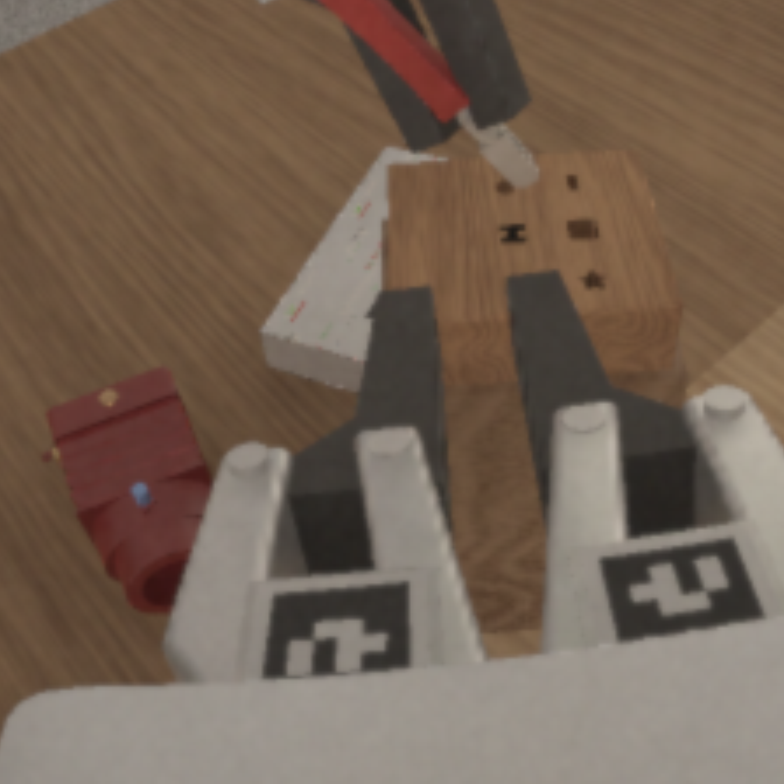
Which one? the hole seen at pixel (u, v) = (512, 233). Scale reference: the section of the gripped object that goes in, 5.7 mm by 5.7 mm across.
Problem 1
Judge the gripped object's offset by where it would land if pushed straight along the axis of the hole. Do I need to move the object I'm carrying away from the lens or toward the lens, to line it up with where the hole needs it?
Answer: I need to move it away from the lens.
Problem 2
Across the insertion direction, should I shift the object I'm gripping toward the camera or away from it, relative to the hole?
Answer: I should shift it away from the camera.
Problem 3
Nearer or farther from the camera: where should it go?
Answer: farther
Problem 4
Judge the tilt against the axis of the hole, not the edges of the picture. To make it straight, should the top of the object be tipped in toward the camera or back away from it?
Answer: It should be tipped 14.1 degrees back away from the camera.
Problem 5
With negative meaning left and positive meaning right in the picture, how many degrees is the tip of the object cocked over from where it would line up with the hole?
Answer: 30.7°
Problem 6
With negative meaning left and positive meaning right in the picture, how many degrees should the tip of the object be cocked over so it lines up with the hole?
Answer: -30.7°
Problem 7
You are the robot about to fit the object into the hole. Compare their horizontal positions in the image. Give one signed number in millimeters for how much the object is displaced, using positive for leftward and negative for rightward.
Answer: -4 mm
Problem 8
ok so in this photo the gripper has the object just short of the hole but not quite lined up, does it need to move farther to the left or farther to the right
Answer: farther to the left
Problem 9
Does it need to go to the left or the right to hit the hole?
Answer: left
